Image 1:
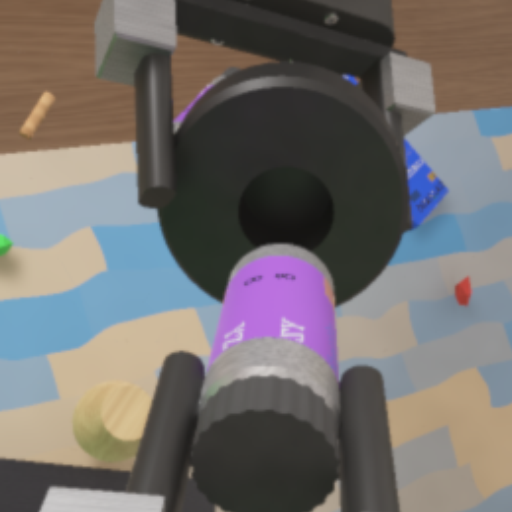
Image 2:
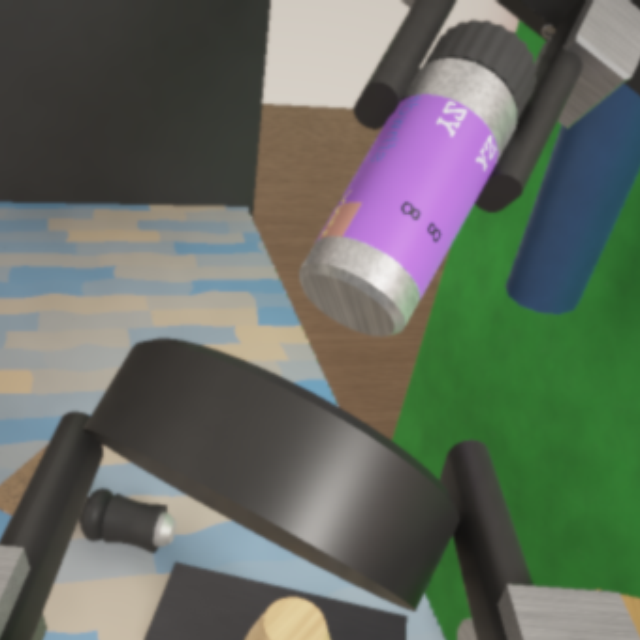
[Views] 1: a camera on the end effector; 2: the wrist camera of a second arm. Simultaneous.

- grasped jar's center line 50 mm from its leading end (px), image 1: (272, 382)
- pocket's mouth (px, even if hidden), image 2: (287, 430)
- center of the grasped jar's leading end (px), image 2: (347, 306)
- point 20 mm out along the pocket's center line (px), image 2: (325, 362)
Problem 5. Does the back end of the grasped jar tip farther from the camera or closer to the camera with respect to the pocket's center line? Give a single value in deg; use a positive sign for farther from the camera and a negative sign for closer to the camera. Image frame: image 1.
-3
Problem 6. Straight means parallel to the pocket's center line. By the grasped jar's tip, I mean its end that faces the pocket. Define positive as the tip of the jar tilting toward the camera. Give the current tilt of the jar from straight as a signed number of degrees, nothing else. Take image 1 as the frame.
-3
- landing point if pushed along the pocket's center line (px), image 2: (278, 432)
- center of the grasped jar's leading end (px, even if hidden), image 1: (280, 290)
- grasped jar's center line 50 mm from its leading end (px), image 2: (432, 157)
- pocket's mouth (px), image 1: (285, 214)
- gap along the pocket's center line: 39.5 mm
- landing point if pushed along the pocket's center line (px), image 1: (284, 236)
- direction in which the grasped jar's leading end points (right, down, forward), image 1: [0.08, -0.55, 0.83]
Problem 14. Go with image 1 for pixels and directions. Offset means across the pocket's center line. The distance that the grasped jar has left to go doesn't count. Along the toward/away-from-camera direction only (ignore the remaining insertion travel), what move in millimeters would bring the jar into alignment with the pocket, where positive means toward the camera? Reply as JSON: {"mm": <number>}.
{"mm": 8.5}
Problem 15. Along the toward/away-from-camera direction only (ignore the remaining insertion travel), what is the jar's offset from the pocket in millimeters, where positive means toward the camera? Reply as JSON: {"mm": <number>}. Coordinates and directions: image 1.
{"mm": -8.5}
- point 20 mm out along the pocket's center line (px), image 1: (284, 238)
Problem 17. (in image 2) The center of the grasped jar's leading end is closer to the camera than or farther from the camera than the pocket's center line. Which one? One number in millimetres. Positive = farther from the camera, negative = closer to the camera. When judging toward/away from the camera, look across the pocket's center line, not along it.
8.3
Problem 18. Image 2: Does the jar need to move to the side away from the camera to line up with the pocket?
No
